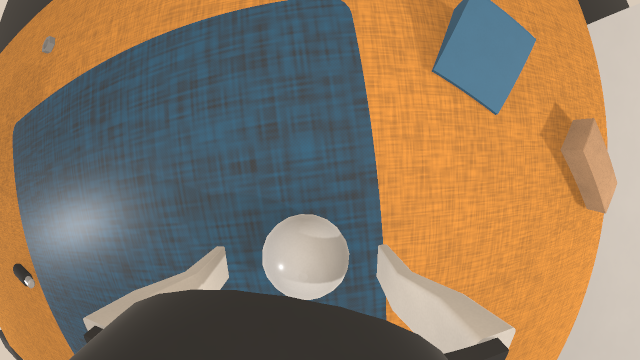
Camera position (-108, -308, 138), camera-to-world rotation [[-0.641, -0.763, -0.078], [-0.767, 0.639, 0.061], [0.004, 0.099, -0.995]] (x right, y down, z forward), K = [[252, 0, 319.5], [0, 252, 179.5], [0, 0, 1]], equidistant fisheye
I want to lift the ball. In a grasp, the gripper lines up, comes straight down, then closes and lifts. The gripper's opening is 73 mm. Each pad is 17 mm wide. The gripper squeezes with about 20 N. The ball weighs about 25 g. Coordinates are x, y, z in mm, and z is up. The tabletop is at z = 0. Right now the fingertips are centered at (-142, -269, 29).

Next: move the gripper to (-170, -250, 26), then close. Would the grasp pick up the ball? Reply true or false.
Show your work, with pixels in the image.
Open fingertips: (243, 315) and (378, 314)
Their height above the table: 26 mm
Way in: clear.
Between the pads: nothing. They close 5 mm to the side of it.
Answer: false

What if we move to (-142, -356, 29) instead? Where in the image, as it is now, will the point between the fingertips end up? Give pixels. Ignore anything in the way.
(443, 145)

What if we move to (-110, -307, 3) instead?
(319, 158)

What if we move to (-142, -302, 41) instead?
(361, 228)
